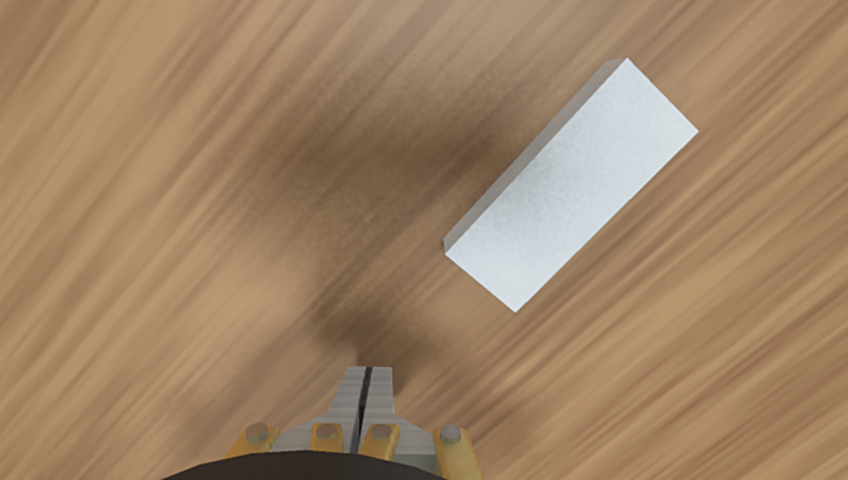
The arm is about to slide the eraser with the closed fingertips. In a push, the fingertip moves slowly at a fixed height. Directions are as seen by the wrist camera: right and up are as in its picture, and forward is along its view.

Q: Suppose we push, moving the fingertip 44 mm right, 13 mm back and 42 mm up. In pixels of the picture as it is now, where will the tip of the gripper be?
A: (535, 247)

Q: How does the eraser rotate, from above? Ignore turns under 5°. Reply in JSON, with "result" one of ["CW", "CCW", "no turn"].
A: {"result": "CCW"}

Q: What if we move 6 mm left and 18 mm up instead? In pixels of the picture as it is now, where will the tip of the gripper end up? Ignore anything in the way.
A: (349, 330)
